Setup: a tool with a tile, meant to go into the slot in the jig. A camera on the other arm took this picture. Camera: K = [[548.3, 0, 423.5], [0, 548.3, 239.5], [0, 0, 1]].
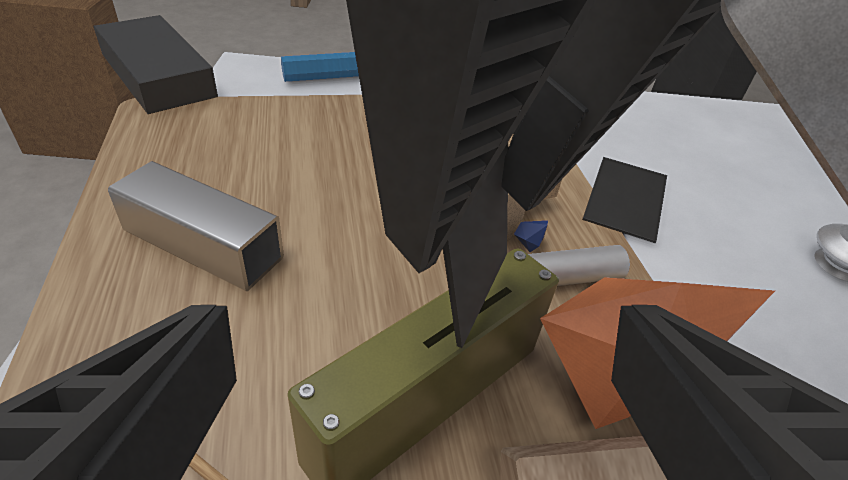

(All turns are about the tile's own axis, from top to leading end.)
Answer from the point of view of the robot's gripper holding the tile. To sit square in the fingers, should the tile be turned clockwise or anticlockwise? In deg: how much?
Clockwise, 22.5°
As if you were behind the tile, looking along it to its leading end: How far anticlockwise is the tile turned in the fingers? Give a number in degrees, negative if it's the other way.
22.5
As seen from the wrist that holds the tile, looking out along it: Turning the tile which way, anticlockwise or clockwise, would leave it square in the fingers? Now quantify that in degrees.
Clockwise, 22.5°
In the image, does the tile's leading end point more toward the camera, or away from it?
Away
